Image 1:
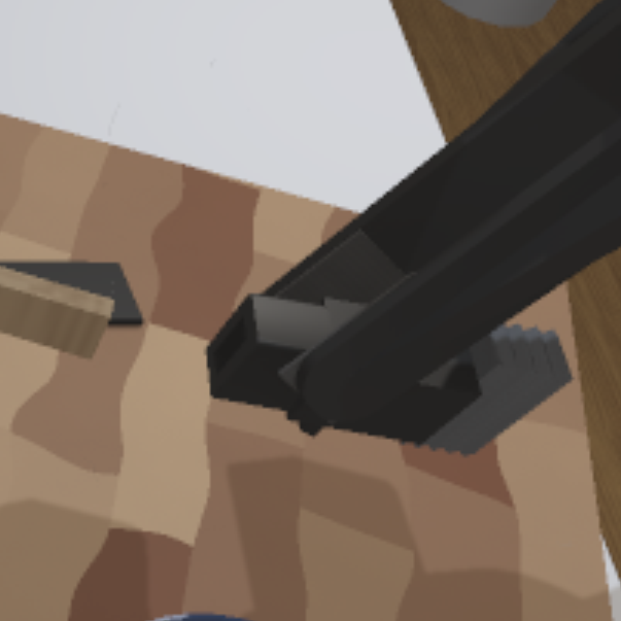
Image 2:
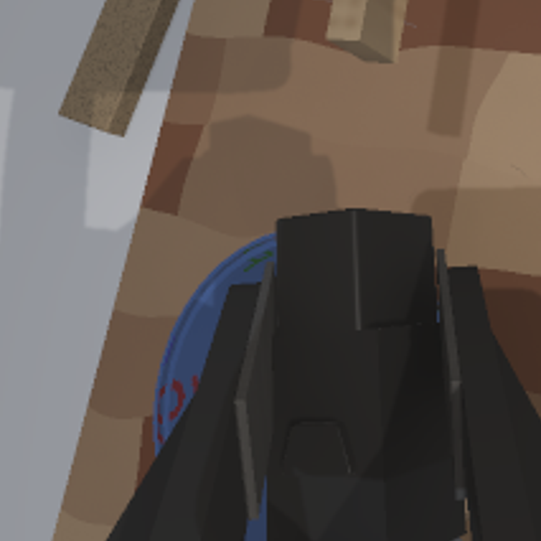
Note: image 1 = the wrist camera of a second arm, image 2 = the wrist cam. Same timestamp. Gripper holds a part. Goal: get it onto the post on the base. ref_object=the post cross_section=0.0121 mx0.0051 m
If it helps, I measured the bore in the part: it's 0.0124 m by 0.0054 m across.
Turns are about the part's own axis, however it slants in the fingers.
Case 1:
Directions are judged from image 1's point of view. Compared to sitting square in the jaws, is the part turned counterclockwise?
no
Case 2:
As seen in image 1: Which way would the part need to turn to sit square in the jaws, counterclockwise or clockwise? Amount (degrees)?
30° counterclockwise
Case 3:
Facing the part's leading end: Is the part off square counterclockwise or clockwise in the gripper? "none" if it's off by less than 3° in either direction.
clockwise
